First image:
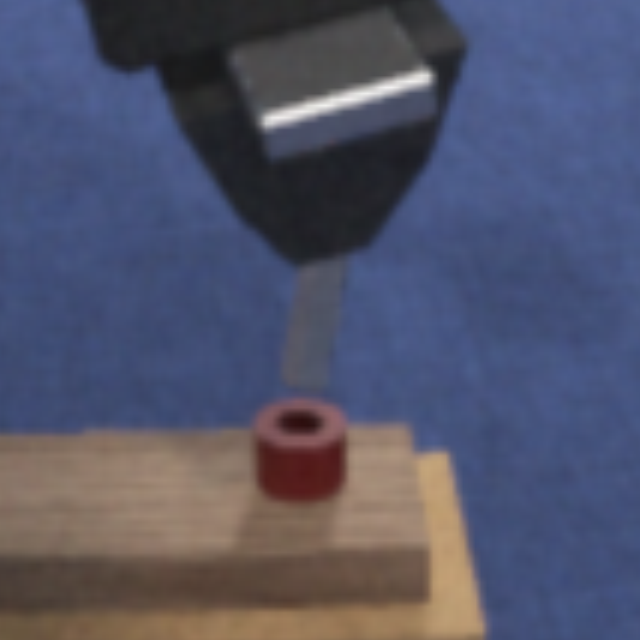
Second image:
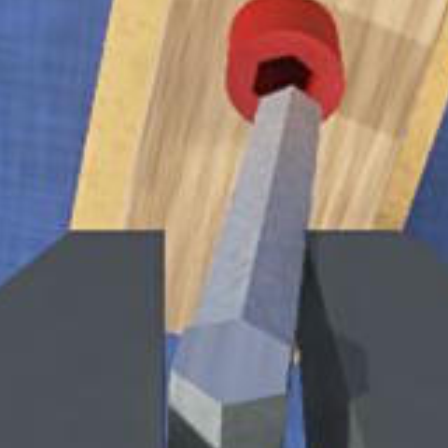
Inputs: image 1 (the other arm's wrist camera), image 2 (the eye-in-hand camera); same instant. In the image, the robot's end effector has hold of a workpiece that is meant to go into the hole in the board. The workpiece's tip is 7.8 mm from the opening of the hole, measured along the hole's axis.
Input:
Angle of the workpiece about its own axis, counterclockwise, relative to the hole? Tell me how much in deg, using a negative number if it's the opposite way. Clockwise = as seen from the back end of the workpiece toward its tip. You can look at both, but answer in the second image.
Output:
+10

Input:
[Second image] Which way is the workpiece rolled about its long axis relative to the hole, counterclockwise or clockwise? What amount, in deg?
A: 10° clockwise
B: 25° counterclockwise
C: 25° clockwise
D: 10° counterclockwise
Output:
D

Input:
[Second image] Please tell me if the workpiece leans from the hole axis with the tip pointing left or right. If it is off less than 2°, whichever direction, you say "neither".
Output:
right

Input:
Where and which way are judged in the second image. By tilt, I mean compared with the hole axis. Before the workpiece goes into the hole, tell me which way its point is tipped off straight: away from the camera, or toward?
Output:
Away

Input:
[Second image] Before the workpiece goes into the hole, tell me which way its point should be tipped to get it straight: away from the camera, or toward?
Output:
Toward
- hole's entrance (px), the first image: (300, 423)
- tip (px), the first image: (303, 383)
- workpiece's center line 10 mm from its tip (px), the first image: (313, 325)
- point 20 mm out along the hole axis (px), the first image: (300, 315)
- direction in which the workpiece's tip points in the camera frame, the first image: [-0.15, 0.96, 0.22]
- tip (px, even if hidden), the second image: (290, 117)
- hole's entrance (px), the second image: (284, 83)
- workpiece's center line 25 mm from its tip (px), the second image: (267, 229)
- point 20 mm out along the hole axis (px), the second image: (287, 189)
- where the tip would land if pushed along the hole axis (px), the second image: (289, 80)
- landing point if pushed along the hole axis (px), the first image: (303, 424)
